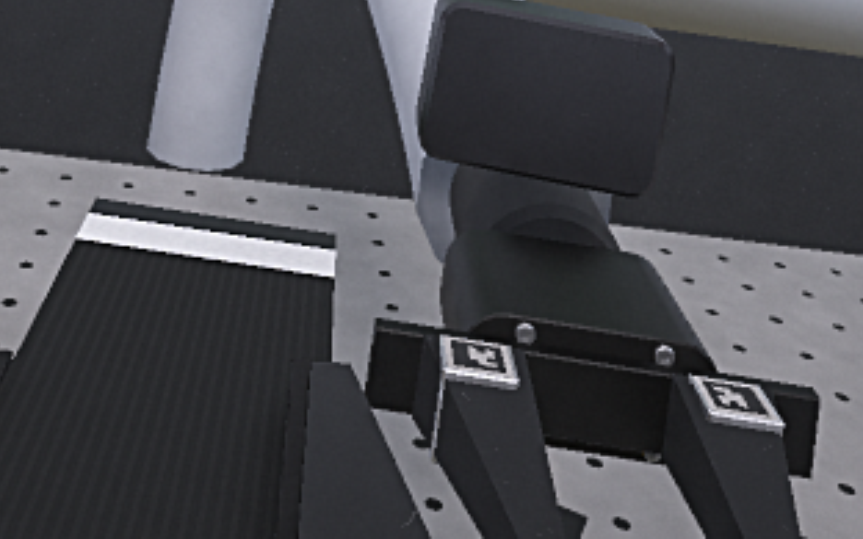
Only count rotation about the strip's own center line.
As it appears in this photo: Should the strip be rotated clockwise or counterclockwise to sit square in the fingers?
counterclockwise
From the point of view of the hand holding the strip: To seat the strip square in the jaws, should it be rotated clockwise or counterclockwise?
counterclockwise
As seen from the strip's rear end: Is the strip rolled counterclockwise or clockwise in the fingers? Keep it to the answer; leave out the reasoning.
clockwise
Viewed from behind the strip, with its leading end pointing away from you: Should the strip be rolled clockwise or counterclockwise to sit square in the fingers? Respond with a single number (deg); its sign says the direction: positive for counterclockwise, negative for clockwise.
7
